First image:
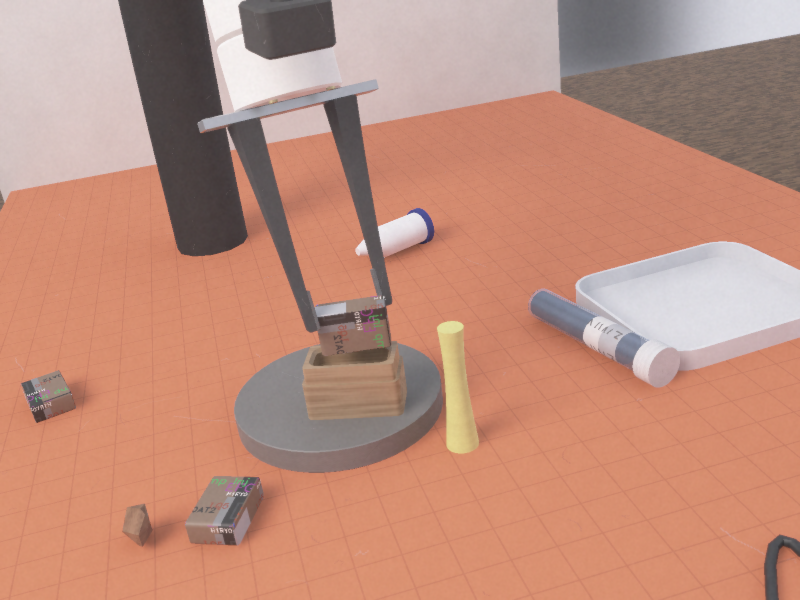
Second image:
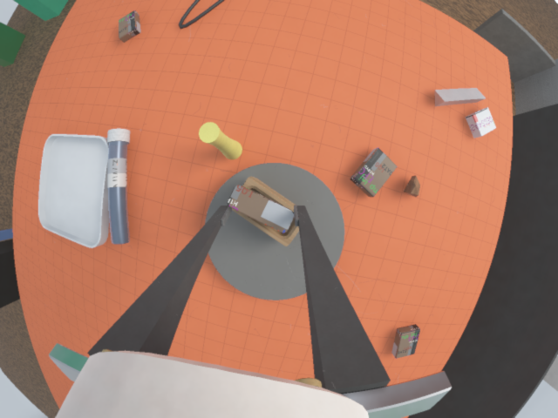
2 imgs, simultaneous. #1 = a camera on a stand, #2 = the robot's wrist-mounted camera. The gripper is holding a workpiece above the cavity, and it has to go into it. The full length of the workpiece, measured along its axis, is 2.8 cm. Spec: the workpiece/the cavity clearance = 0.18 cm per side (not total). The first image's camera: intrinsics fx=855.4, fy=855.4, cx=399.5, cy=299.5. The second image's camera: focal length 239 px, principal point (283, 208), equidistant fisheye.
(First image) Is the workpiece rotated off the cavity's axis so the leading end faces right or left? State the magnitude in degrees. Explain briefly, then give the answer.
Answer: Leading end at (357, 345)
20 mm back along its center line: (351, 316)
If it were straight, that would be at (352, 315)
The difference has a component of 0.7 px left
At about 1.7 px/mm, that's 0.7 / 1.7 = 0.4 mm
Its back end leans asin(0.4 / 20) = 1° that way, so its leading end points right
Answer: 1° right
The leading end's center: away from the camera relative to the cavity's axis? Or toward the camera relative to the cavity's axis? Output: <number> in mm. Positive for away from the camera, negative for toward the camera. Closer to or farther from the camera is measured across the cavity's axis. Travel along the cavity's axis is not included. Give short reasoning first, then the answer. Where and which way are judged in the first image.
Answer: Leading end at (357, 345), cavity at (350, 354)
Gap along the axis ≈ 7.3 mm
Pushed straight in, it lands at (358, 355)
Its miss has a component of 2.6 px toward the camera
Scale that way ≈ 0.8 px/mm
Offset = 2.6 / 0.8 = 3.2 mm
Answer: -3.2
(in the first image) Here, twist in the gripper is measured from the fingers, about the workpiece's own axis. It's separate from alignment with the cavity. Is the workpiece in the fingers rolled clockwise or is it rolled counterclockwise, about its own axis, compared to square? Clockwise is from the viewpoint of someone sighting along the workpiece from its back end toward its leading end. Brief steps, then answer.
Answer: Across its leading end, its midline runs from (323, 350) to (390, 340)
Square in the fingers, that would run from (326, 357) to (386, 333)
So it's rolled about 26° clockwise
Answer: Clockwise
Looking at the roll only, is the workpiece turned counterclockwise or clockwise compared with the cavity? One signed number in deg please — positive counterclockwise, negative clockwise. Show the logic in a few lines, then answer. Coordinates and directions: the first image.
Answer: Across its leading end, its midline runs from (323, 350) to (390, 340)
Matched to the cavity, that would run from (323, 347) to (390, 343)
So it's rolled about 8° counterclockwise
Answer: 8
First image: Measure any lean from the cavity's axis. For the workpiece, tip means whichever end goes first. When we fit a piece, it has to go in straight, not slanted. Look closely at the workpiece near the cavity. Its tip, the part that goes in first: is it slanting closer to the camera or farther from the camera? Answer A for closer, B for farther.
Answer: B
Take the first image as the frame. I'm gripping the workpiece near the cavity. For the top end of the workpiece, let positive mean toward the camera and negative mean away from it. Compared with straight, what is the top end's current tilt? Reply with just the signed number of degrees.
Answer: 3
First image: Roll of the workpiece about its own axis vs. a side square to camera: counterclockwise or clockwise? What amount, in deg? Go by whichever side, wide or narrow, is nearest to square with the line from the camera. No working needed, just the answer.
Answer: 5° clockwise
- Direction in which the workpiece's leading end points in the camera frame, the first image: [0.13, 0.87, 0.47]
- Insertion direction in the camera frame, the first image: [0.12, 0.89, 0.43]
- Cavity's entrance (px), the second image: (267, 212)
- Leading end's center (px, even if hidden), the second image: (262, 207)
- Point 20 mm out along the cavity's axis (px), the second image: (265, 215)
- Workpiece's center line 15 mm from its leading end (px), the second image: (261, 208)
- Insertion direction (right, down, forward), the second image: [0.00, -0.08, 1.00]
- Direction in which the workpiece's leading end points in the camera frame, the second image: [-0.03, -0.05, 1.00]
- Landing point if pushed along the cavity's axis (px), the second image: (263, 206)
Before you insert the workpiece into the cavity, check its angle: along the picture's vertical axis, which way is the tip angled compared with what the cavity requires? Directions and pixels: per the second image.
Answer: Down
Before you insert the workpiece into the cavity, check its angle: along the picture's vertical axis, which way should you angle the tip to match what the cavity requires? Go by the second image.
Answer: Up
